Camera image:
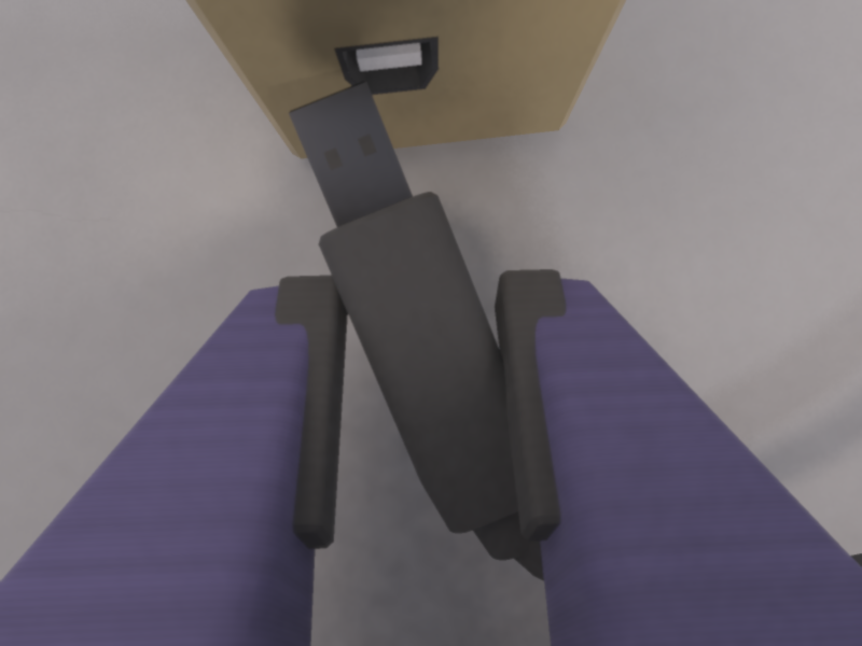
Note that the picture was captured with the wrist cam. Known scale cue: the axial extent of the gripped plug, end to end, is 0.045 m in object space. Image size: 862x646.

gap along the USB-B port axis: 3 mm

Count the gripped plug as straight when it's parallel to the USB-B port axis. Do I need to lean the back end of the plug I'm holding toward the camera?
Yes.

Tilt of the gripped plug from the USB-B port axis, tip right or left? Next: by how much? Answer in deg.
17 degrees left
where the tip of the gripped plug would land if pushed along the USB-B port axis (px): (328, 75)
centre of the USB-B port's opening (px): (390, 69)
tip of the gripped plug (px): (331, 106)

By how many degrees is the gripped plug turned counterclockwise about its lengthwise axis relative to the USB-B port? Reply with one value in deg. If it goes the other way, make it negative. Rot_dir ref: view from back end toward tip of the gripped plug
-2

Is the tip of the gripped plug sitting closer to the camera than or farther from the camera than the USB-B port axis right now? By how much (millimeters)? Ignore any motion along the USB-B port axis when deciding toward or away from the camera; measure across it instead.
1 mm farther

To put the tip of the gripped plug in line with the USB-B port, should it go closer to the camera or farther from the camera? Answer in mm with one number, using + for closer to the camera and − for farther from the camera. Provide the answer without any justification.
1
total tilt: 20 degrees
